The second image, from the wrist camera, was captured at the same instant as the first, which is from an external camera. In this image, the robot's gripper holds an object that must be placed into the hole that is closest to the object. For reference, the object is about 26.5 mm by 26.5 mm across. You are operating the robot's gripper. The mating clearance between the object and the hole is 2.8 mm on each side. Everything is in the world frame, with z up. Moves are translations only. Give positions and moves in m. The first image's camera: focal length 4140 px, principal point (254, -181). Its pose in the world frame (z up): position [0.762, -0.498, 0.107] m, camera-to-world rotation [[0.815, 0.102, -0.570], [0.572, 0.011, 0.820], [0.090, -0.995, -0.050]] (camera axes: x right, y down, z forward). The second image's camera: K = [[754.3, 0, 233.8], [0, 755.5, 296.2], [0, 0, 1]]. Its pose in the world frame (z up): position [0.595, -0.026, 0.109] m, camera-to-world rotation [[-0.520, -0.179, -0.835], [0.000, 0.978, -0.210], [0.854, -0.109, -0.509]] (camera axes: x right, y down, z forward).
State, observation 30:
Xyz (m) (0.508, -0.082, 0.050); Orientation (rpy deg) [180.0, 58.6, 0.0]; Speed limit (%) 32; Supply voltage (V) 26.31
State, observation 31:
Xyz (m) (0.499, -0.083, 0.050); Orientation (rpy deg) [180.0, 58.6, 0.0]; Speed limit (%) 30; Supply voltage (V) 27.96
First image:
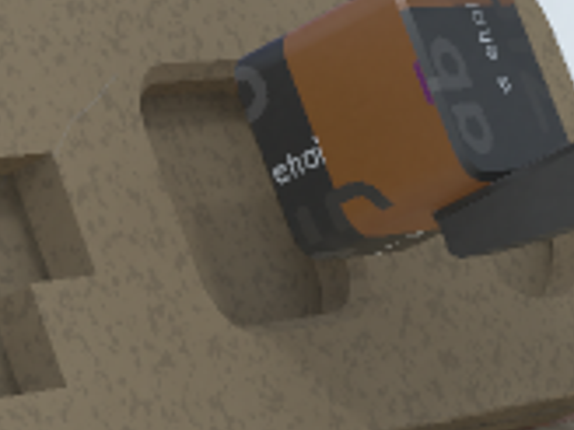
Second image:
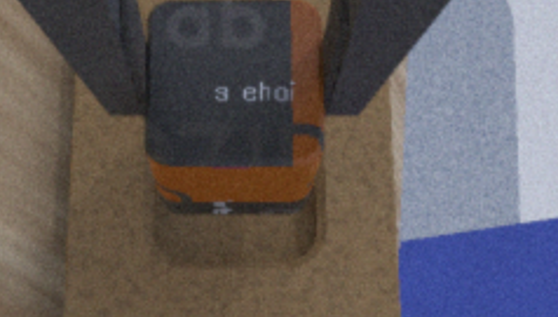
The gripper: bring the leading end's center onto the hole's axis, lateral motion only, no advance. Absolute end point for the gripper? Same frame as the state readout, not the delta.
(0.499, -0.081, 0.050)
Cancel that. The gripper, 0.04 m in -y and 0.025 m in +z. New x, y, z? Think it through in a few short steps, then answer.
Now at (0.499, -0.083, 0.050)
Move by (0.000, -0.040, 0.025)
x: 0.499 + 0.000 = 0.499
y: -0.083 - 0.040 = -0.123
z: 0.050 + 0.025 = 0.075
So: (0.499, -0.123, 0.075)
